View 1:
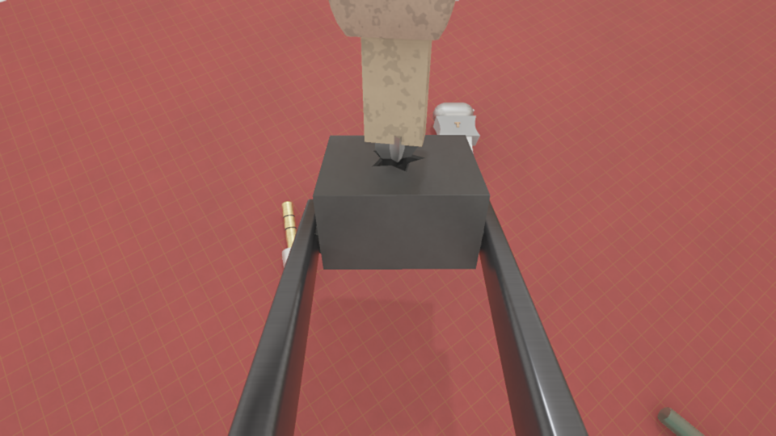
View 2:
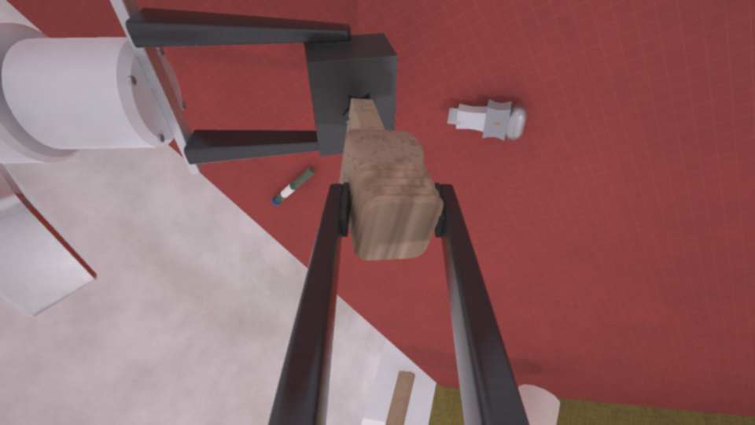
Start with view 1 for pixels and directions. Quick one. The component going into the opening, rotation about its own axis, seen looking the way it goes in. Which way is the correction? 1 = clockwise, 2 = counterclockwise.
2
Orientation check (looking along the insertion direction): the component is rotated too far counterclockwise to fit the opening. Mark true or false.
False
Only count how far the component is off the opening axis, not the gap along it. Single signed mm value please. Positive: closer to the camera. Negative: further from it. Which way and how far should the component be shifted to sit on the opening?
-2
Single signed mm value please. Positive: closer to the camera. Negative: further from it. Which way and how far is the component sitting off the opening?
2
